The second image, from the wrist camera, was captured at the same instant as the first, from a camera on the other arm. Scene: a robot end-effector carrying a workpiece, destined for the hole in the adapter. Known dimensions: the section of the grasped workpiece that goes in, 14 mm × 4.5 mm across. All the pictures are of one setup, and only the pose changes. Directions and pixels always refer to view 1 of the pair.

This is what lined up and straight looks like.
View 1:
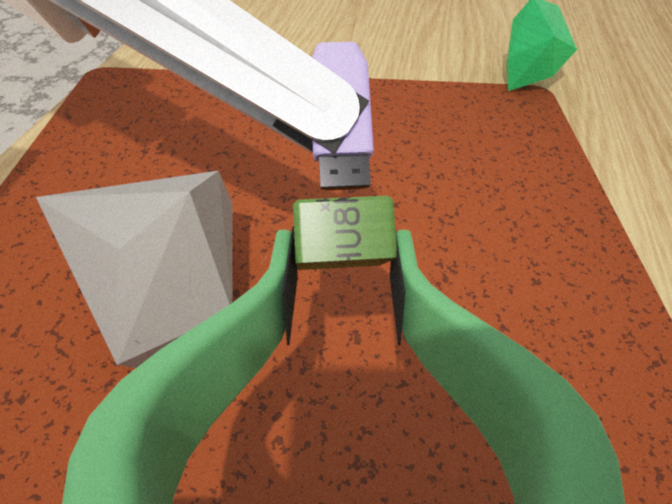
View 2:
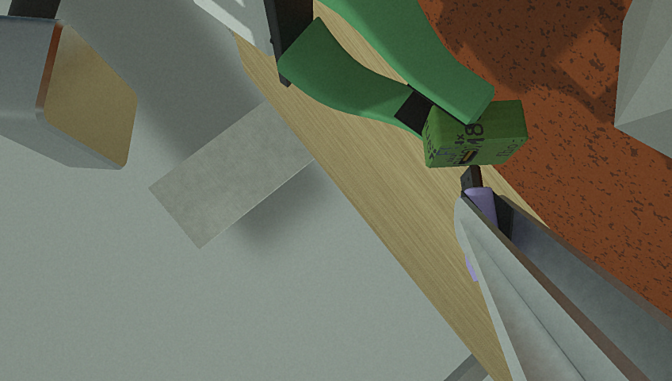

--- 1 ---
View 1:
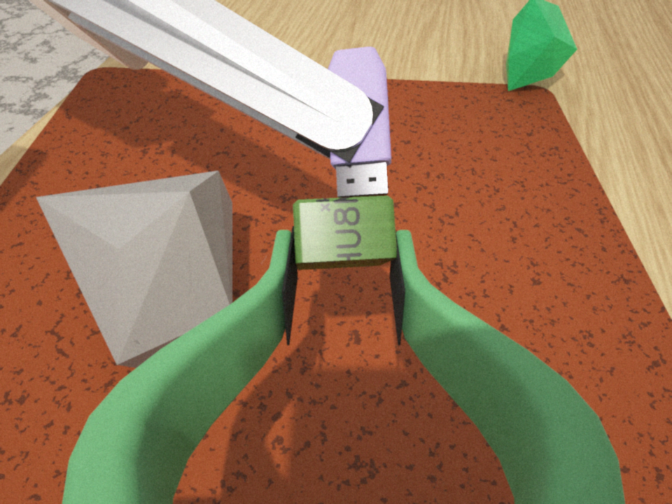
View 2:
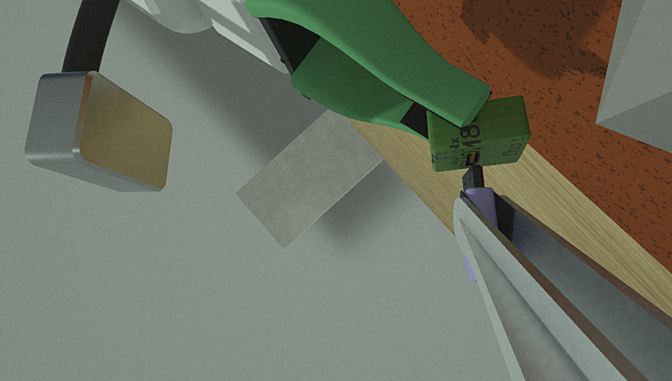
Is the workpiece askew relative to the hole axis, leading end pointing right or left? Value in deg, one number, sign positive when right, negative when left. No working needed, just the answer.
0
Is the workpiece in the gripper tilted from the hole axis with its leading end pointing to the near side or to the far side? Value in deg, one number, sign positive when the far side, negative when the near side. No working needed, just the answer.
2
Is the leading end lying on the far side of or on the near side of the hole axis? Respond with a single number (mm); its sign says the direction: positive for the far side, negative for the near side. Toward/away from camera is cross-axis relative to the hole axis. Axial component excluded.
0
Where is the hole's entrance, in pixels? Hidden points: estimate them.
(346, 207)

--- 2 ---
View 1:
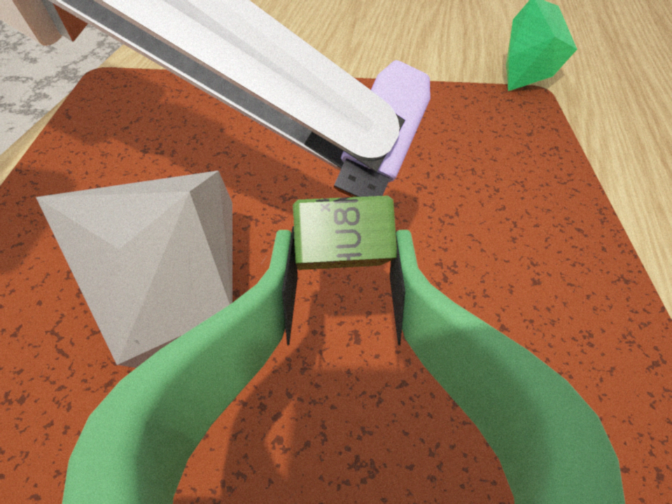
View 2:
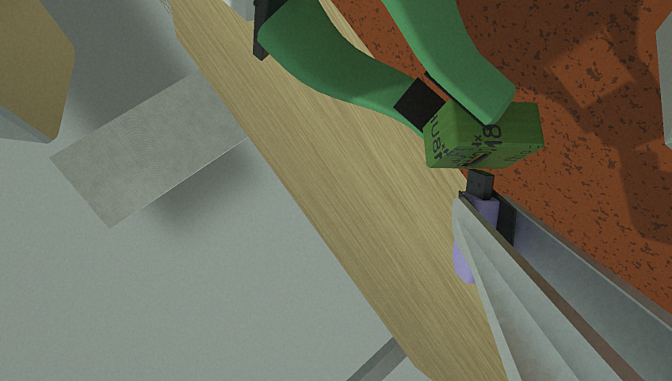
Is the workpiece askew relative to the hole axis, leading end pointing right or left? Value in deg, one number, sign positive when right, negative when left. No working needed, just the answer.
-27
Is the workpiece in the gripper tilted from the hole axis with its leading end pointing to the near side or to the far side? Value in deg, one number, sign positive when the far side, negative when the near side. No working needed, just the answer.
-2
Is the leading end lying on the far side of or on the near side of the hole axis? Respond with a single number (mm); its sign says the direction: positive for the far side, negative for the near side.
4
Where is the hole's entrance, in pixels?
(346, 207)

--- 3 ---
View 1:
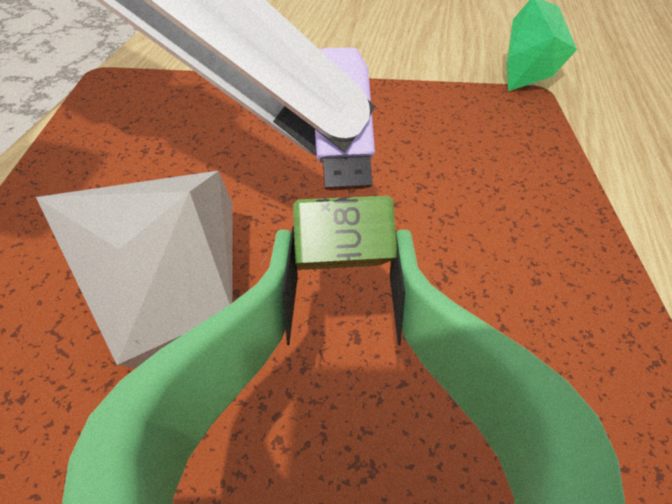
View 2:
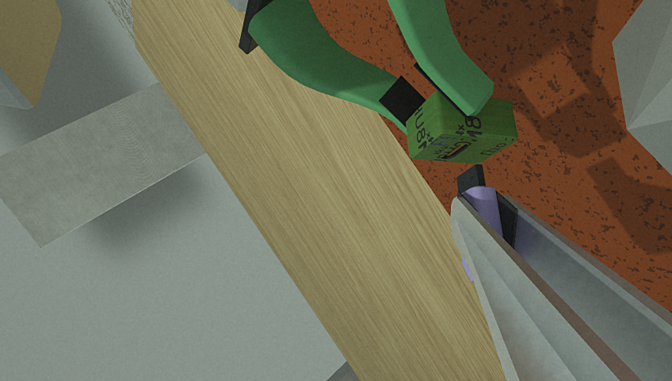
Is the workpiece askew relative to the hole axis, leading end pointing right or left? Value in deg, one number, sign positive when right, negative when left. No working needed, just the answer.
1
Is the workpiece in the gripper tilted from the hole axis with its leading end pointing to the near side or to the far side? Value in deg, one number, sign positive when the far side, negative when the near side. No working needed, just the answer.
1
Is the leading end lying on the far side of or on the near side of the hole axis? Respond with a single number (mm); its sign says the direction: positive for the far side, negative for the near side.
7
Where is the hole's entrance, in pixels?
(346, 207)

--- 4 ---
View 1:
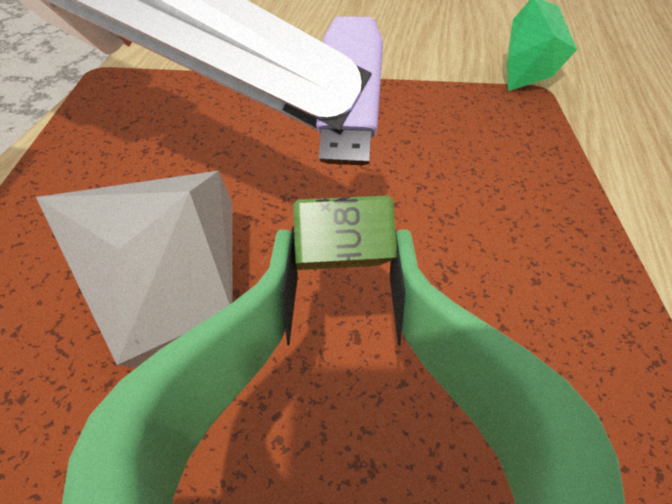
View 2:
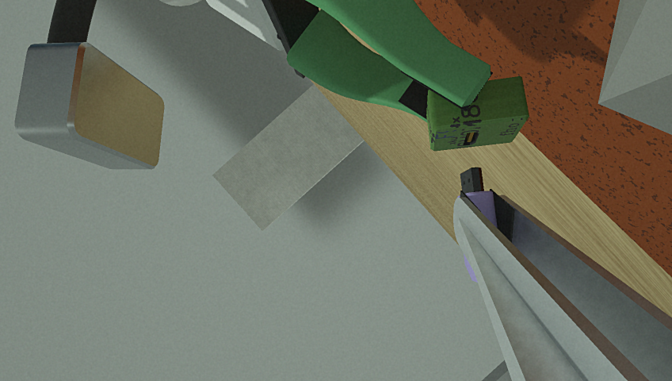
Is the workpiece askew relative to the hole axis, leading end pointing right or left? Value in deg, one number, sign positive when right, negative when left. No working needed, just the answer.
-8
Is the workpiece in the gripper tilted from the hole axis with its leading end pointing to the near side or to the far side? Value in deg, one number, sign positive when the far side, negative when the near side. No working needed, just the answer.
-1
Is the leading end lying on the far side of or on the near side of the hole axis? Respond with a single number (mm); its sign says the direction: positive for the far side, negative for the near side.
-2
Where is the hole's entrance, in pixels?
(346, 207)
